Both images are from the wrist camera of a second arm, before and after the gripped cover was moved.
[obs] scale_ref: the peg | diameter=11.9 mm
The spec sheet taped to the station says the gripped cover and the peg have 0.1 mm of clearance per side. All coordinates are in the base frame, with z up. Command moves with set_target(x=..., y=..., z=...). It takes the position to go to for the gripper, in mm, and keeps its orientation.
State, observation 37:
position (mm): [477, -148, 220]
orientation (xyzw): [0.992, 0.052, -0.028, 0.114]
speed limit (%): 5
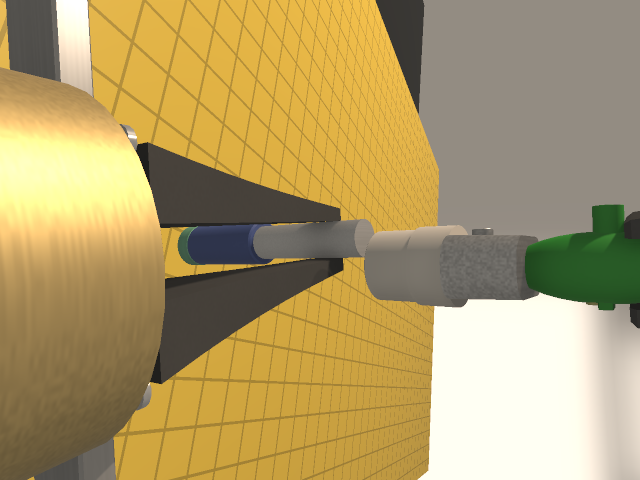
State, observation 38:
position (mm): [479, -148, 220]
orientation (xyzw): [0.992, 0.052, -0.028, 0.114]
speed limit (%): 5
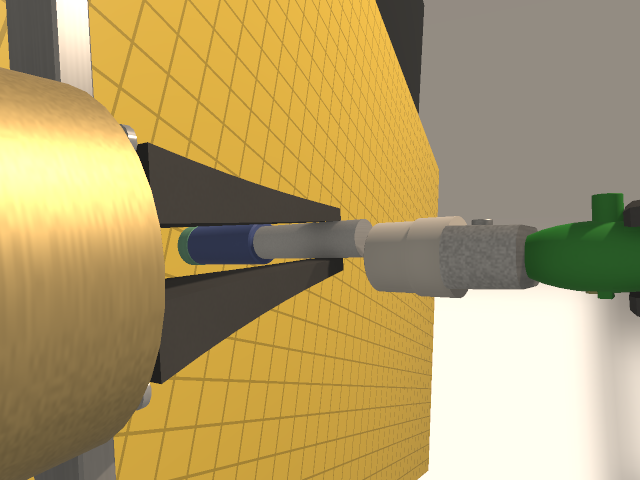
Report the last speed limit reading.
5%
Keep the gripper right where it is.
set_target(x=479, y=-148, z=220)
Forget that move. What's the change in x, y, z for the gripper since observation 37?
[2, 0, 0]
